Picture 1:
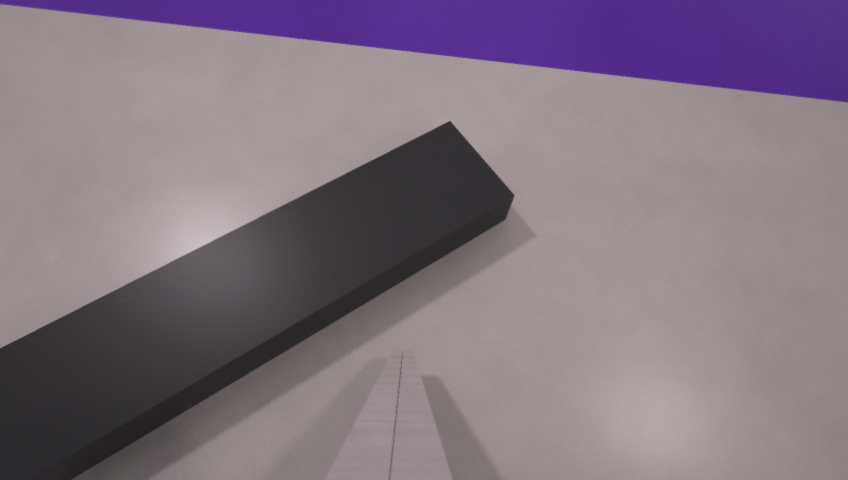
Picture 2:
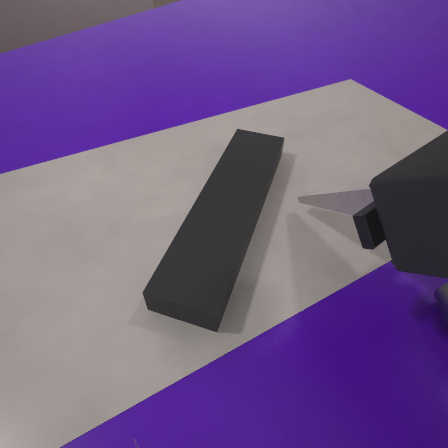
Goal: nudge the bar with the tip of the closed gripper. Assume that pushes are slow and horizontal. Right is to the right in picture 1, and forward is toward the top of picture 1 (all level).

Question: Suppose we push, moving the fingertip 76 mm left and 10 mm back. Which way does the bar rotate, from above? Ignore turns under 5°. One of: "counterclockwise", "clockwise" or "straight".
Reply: clockwise

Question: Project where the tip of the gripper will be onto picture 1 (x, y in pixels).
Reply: (143, 390)

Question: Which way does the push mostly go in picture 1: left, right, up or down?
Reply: left

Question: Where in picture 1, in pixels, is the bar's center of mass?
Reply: (280, 279)
